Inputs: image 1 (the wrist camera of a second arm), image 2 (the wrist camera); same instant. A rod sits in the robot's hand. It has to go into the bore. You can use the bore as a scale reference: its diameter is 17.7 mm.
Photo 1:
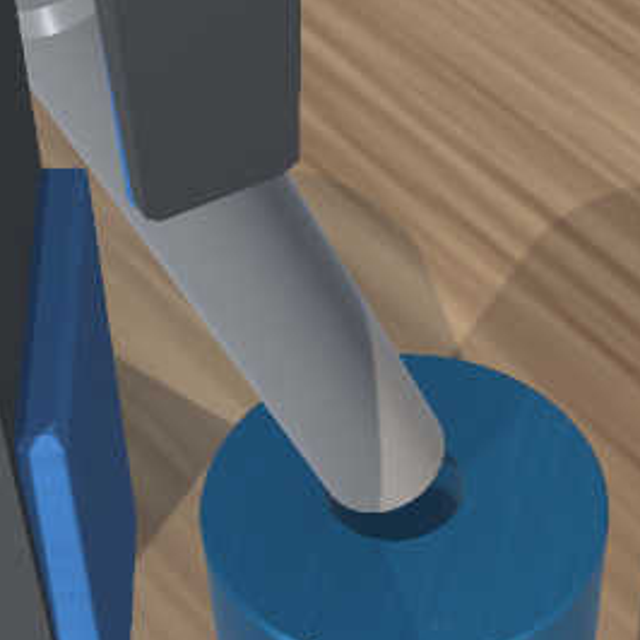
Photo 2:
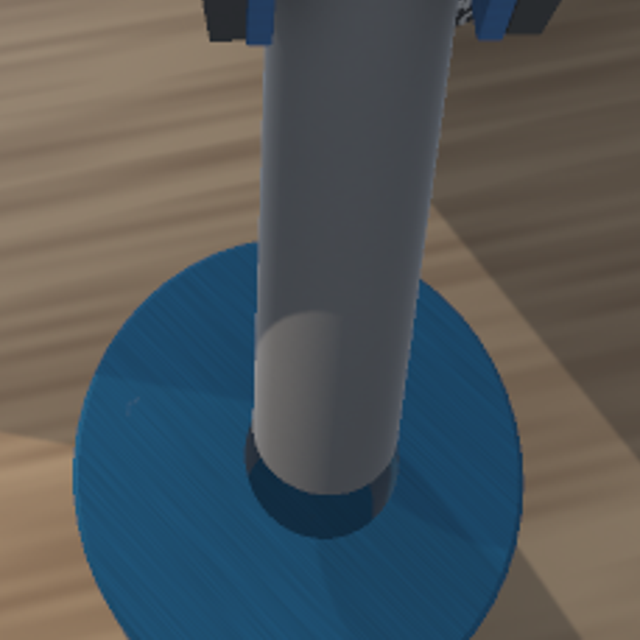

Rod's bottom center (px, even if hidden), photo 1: (387, 461)
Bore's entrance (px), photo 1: (394, 485)
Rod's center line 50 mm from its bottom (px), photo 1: (230, 228)
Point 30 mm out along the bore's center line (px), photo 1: (389, 319)
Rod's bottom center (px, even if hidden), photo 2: (324, 434)
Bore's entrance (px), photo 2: (322, 453)
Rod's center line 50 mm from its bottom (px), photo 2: (351, 108)
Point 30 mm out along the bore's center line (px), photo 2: (341, 384)
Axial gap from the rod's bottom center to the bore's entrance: 5.2 mm
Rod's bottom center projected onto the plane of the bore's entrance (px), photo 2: (321, 445)
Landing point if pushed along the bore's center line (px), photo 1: (387, 488)
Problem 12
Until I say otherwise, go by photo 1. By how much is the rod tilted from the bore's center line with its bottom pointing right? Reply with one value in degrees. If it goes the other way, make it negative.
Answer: +18
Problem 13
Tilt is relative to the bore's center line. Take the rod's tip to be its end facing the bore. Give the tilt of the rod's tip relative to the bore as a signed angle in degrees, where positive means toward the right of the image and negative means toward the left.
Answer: +18°
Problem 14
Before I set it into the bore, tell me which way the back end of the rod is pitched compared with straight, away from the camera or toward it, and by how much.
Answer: Toward the camera by 9°
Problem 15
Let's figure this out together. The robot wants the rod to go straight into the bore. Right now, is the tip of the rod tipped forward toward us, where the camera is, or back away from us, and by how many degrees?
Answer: Back away from us, 9 degrees.
